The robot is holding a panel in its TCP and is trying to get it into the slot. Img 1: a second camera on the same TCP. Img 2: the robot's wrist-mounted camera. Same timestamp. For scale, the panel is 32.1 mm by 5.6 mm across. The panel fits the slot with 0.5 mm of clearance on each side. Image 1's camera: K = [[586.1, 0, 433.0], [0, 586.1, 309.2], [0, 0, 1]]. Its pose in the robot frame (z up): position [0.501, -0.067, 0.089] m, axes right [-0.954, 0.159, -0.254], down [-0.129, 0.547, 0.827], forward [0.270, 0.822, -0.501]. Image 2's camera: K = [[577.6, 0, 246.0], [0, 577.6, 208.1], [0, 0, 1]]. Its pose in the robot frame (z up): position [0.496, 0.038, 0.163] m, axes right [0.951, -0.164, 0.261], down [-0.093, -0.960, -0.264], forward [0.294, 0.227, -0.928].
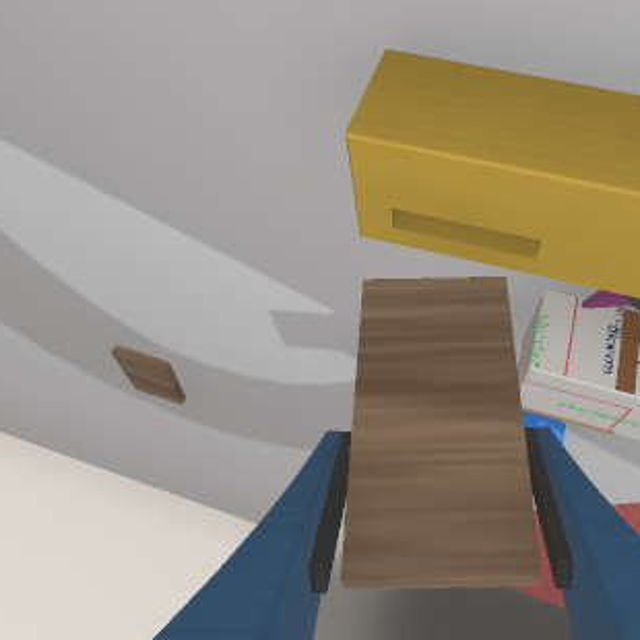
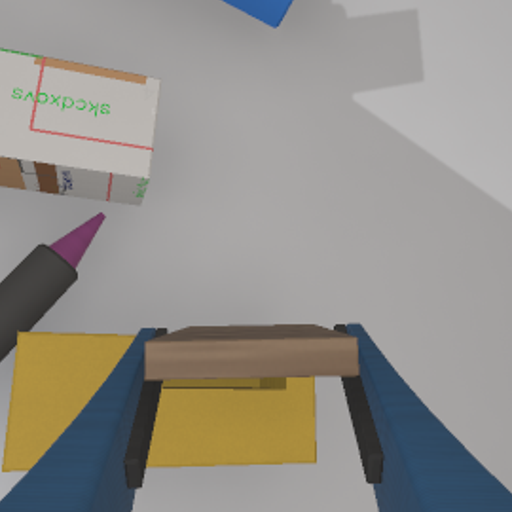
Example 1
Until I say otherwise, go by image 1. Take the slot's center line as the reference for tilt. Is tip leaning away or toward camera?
away
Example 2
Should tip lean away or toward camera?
toward
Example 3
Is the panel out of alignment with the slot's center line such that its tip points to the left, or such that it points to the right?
left
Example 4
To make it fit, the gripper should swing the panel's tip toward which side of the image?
Right
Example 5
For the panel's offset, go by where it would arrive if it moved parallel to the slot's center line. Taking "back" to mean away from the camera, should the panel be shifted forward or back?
forward
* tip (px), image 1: (434, 285)
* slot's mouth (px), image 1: (464, 233)
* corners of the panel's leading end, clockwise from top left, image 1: (363, 278), (506, 275), (504, 291), (365, 294)
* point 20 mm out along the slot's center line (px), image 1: (441, 308)
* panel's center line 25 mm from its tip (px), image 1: (436, 380)
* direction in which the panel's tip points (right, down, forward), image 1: [-0.02, -0.79, 0.61]
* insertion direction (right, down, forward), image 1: [0.25, -0.83, 0.50]
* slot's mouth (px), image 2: (226, 375)
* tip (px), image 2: (251, 336)
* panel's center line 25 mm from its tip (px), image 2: (251, 342)
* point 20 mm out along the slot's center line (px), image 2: (246, 376)
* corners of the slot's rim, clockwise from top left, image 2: (164, 361), (285, 363), (285, 389), (163, 388)
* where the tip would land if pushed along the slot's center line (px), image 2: (242, 338)
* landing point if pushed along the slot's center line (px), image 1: (443, 256)
